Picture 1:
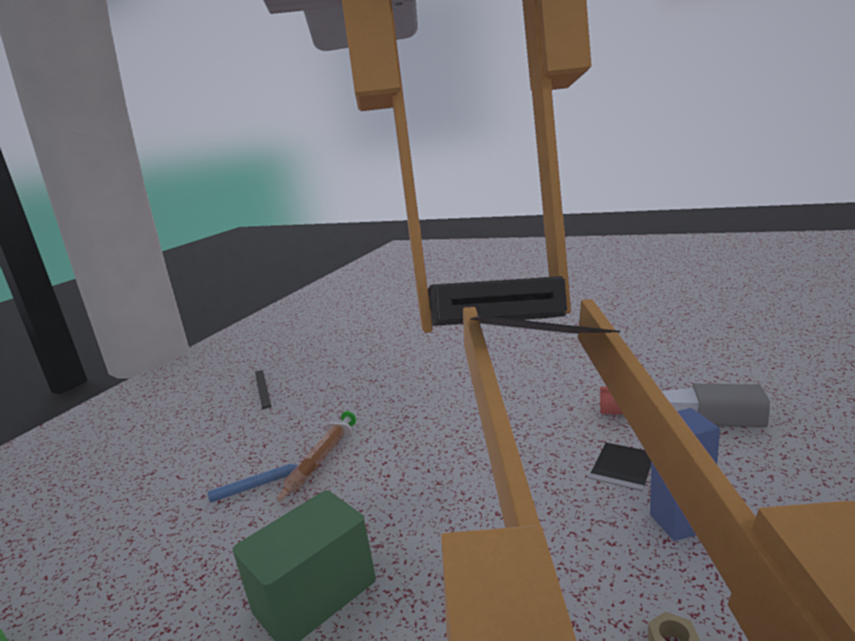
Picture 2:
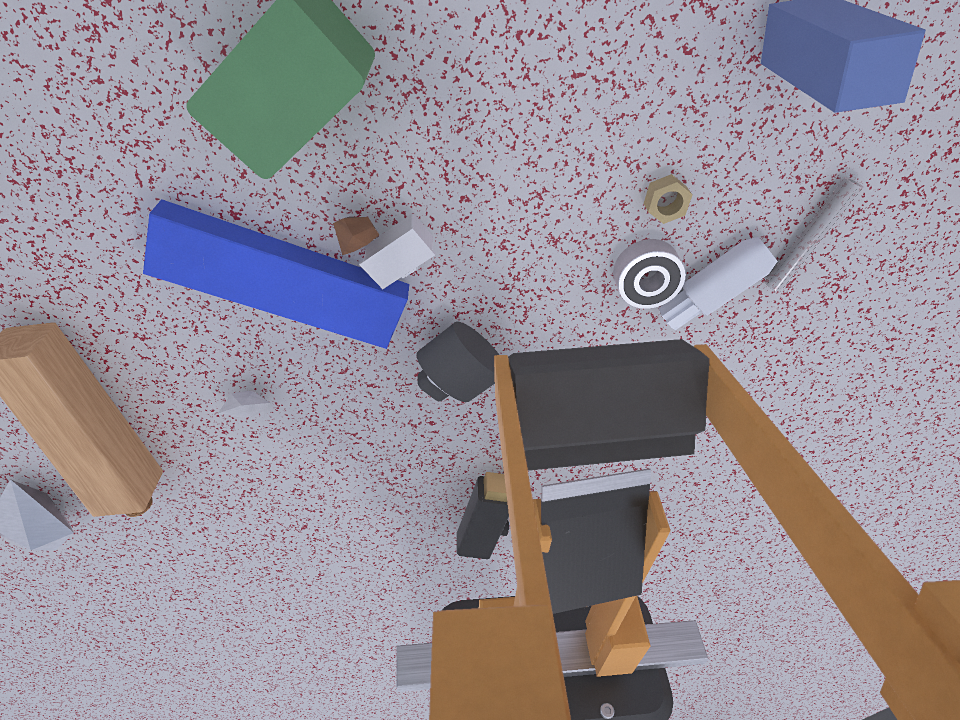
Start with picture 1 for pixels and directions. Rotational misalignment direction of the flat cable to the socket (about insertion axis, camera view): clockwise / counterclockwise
clockwise

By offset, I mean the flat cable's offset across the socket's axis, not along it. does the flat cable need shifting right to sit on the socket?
no

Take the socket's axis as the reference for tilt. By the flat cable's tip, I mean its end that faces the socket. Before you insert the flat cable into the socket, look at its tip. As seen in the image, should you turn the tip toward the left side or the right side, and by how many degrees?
The left side, 2 degrees

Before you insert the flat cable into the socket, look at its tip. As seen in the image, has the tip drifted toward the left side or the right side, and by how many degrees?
The right side, 2 degrees

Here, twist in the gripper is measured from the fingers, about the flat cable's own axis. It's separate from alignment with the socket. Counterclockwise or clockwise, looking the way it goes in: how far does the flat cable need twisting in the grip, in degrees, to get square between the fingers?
counterclockwise, 10 degrees

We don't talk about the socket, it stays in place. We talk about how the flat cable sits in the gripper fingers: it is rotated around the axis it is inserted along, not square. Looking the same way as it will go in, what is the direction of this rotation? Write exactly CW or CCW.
CW

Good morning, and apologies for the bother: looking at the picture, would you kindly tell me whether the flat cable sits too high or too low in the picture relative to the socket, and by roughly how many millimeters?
Too low, by 8 mm

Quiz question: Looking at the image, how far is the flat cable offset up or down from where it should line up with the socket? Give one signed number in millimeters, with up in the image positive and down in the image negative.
-8 mm

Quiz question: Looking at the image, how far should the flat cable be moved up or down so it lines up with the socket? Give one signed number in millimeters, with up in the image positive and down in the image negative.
+8 mm
